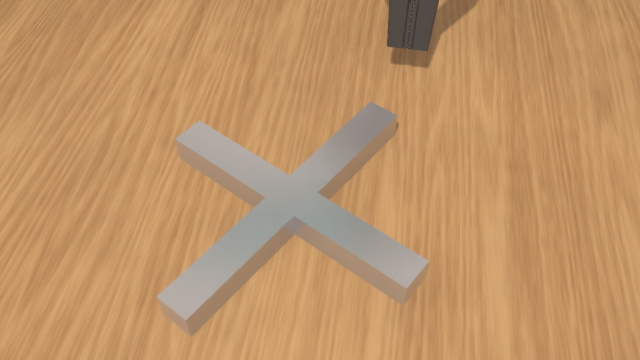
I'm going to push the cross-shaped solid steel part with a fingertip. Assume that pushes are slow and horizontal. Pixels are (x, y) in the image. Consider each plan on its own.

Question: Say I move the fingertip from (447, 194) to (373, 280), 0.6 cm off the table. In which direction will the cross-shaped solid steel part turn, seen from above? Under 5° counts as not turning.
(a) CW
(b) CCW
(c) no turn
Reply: a

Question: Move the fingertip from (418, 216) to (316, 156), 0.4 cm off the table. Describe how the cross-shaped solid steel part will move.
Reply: It slides, and turns counterclockwise by about 25° (seen from above).

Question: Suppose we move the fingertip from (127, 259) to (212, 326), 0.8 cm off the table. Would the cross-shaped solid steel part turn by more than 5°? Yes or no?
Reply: Yes

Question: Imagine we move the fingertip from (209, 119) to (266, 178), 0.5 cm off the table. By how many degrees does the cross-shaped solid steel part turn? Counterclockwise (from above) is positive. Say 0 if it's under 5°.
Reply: 12

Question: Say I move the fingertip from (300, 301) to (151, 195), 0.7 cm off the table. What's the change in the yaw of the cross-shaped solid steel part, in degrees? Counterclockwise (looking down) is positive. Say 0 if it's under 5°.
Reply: -51

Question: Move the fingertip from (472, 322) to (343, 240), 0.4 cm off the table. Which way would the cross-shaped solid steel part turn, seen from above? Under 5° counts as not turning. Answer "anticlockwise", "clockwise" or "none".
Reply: none

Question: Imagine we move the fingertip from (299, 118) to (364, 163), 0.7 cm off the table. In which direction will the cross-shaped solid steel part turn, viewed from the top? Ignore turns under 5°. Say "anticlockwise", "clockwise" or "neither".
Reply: clockwise

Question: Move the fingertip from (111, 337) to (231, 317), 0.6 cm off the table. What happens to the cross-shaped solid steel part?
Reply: It slides, and turns counterclockwise by about 20° (seen from above).

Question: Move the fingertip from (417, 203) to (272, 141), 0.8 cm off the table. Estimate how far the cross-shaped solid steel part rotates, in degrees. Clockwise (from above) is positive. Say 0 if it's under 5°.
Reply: -40

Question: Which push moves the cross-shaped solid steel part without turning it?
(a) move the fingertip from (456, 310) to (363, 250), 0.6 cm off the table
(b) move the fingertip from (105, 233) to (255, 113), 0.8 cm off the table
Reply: (a)

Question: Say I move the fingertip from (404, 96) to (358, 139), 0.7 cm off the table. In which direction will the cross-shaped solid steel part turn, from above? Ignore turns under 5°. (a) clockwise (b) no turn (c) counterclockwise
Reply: b

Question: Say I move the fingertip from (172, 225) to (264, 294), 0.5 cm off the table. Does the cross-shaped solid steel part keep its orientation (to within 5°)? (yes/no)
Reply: no

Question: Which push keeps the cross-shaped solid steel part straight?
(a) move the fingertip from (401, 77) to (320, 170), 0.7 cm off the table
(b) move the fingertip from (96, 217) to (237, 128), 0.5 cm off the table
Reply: (a)
